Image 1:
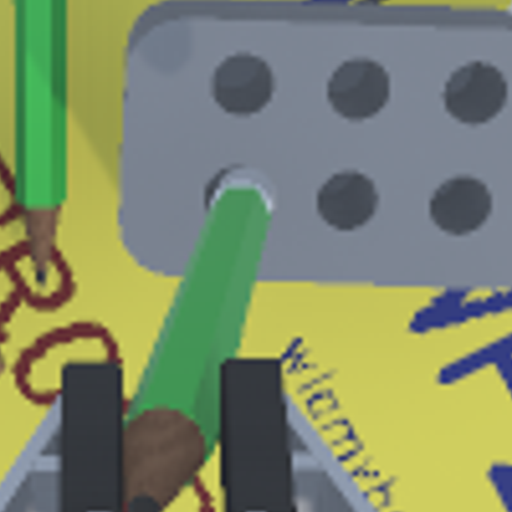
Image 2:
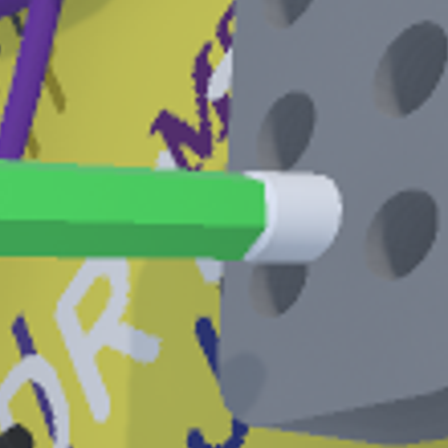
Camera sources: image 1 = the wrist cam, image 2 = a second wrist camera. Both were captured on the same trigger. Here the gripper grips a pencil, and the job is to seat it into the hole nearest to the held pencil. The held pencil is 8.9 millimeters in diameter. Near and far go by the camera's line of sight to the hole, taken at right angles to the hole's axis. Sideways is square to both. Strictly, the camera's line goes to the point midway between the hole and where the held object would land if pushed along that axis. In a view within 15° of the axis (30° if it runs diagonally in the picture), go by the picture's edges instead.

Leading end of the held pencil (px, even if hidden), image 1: [246, 194]
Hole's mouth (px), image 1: [234, 196]
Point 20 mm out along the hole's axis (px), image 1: [244, 232]
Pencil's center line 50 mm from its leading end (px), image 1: [213, 295]
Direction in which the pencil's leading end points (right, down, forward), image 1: [0.21, -0.31, 0.93]
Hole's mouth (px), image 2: [399, 235]
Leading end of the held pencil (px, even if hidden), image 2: [315, 219]
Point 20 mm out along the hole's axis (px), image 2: [266, 199]
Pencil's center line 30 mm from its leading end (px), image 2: [92, 211]
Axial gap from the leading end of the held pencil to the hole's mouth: 9.9 mm
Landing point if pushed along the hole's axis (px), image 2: [377, 235]
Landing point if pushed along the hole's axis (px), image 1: [241, 178]

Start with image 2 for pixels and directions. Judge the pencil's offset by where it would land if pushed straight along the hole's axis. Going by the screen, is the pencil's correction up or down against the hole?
The correction is up on the screen.

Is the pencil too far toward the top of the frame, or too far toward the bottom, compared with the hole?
Too far toward the bottom

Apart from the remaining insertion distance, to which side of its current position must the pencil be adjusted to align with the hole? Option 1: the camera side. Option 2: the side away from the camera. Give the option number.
1

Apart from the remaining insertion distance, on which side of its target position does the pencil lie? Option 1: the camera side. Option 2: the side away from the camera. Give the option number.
2

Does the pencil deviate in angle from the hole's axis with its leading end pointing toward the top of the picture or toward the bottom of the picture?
Up

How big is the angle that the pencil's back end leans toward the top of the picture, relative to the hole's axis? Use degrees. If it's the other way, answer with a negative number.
-8
